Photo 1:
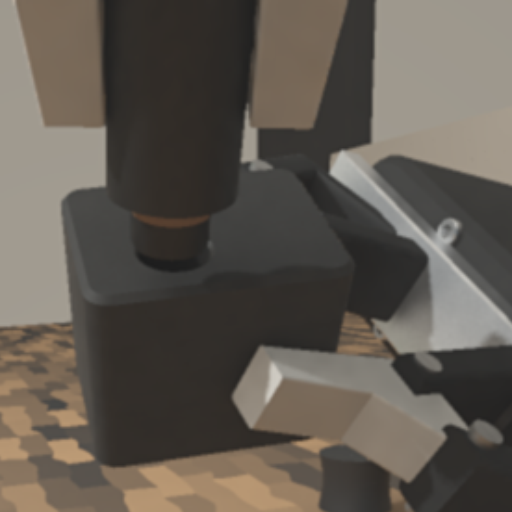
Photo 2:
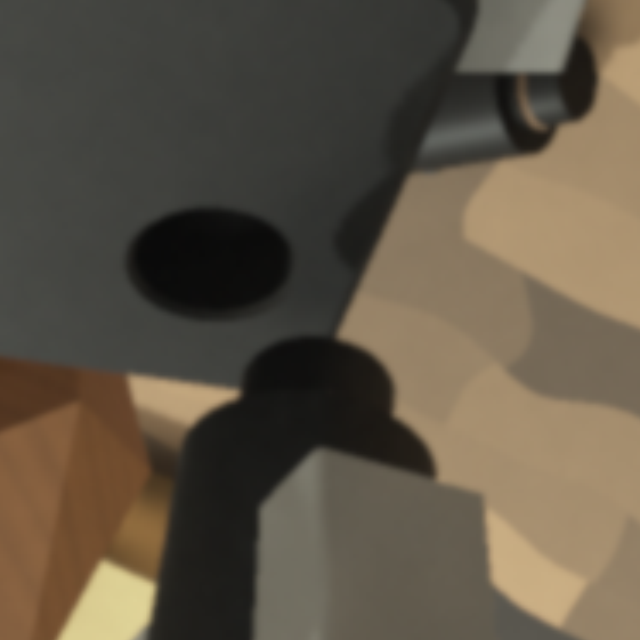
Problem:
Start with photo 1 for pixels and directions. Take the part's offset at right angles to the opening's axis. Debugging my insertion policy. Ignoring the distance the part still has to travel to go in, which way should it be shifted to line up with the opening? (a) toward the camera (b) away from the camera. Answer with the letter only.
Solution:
b

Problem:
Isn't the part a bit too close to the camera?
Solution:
Yes

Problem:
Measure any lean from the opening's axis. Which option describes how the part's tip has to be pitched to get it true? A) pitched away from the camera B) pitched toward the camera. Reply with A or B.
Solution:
A

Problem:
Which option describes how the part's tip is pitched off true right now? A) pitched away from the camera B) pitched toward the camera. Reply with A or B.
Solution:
B

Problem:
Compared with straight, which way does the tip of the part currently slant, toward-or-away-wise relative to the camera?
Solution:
Toward the camera
